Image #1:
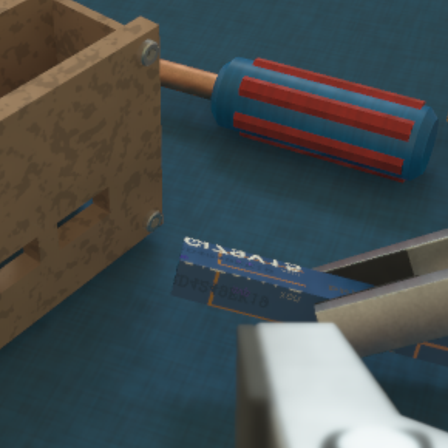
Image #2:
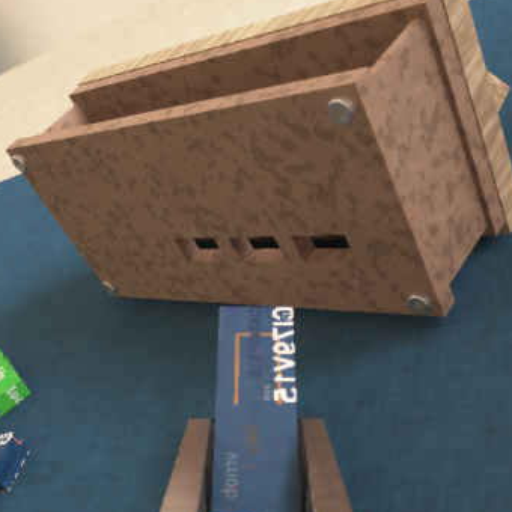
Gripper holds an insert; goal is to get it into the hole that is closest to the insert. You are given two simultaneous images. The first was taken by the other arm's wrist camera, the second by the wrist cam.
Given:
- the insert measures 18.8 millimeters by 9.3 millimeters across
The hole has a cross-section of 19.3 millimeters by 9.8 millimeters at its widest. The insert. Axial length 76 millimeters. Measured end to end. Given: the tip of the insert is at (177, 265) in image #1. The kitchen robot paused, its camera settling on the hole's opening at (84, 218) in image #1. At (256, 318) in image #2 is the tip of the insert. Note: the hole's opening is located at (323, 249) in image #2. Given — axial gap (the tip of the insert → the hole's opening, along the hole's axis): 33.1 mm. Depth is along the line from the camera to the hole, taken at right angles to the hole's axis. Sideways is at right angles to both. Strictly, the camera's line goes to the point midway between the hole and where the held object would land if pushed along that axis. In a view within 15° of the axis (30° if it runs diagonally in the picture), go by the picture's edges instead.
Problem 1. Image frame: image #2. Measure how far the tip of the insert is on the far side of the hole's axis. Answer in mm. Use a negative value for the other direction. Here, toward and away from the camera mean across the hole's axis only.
-2

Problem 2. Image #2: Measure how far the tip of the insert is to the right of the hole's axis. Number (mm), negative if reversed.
-3

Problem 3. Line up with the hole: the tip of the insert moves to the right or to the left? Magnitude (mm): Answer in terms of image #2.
right, 3 mm

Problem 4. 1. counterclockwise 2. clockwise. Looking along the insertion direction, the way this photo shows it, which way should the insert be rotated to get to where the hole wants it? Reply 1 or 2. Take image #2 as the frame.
1

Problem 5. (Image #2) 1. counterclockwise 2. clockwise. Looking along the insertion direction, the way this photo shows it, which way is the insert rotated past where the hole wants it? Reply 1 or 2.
2

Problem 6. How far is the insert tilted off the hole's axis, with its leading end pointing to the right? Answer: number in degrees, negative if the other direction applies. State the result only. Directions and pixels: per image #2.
-27

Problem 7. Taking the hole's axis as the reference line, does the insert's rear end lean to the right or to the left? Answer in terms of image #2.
right

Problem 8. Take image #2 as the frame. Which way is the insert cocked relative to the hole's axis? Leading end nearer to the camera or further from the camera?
further

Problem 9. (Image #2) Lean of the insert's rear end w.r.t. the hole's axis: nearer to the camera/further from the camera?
nearer
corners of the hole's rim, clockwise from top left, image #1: (56, 223), (108, 186), (110, 213), (59, 250)
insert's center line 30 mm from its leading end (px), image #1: (294, 295)
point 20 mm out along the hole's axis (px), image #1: (139, 252)
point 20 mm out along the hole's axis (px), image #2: (287, 296)
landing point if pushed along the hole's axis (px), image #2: (319, 238)
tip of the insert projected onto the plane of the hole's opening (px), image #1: (84, 207)

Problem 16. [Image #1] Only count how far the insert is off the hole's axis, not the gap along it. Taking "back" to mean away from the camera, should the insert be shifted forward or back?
back
